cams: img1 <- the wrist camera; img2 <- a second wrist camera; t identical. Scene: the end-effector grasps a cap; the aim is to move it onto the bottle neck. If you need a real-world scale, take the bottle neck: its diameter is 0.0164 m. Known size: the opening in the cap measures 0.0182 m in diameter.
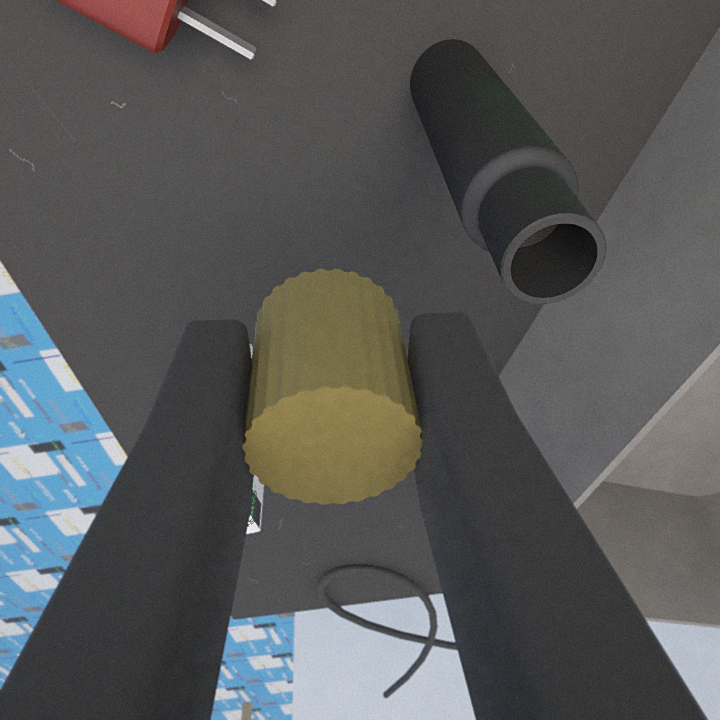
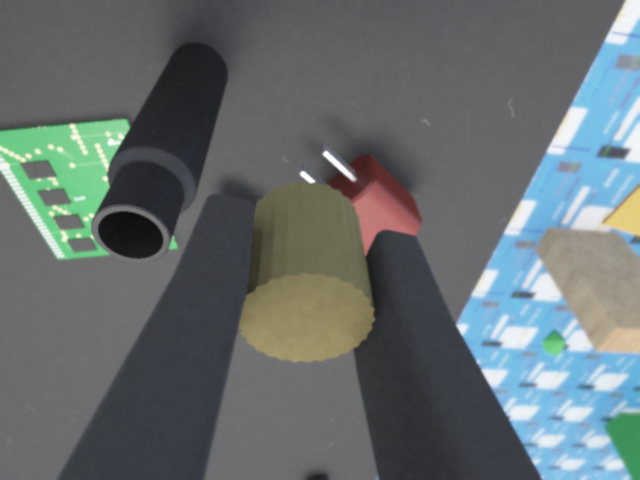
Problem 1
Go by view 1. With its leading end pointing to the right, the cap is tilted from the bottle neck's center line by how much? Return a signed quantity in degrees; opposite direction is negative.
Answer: -0.5
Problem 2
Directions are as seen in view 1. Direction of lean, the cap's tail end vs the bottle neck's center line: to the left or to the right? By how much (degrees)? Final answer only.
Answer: right, 0.5 degrees
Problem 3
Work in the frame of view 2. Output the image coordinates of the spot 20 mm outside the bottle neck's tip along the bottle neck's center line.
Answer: [101, 306]
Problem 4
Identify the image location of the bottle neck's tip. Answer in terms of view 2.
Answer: [131, 236]
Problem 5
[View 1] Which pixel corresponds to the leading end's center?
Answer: [328, 329]
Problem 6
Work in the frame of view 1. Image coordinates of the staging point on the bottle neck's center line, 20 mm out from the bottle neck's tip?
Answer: [601, 343]
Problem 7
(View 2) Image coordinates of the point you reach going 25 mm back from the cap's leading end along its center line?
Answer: [306, 317]
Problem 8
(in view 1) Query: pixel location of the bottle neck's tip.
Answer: [553, 262]
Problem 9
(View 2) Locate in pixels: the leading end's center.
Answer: [304, 227]
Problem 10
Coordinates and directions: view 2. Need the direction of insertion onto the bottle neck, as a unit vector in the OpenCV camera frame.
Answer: [-0.05, -0.66, 0.75]
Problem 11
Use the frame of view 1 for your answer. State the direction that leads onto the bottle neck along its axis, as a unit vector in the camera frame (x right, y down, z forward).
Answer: [-0.05, -0.66, 0.75]
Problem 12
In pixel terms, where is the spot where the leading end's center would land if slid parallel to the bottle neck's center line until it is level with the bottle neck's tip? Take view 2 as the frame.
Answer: [304, 227]
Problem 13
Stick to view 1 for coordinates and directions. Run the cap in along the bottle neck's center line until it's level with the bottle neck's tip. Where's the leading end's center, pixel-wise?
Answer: [328, 329]
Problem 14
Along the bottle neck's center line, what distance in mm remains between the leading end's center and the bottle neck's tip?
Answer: 0.3 mm
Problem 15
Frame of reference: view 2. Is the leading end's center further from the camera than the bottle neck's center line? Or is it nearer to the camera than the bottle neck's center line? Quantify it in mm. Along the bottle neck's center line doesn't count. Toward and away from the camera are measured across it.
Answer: nearer, 11.8 mm
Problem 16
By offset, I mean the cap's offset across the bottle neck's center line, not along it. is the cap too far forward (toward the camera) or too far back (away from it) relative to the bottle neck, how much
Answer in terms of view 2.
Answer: too far forward, 11.8 mm
